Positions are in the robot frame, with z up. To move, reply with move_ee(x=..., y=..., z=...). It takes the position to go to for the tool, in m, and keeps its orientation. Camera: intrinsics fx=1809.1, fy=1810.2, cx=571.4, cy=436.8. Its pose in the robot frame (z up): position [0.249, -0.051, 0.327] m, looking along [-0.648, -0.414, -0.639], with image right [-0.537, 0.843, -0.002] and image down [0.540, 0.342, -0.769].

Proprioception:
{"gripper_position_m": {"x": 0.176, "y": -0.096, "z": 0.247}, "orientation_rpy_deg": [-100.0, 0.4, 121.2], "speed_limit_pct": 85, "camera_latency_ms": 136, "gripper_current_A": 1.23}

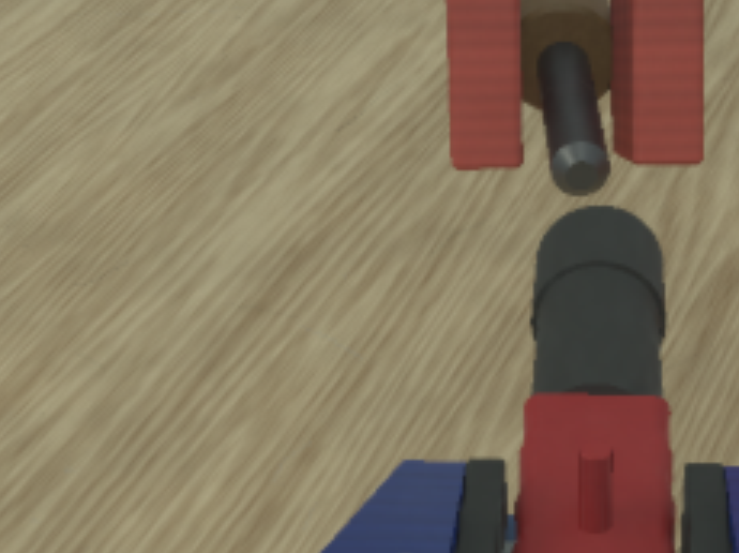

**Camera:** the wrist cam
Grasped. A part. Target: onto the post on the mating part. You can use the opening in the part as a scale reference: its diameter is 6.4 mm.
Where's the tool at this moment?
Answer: {"x": 0.176, "y": -0.096, "z": 0.247}

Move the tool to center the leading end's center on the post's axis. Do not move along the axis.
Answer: move_ee(x=0.176, y=-0.095, z=0.243)
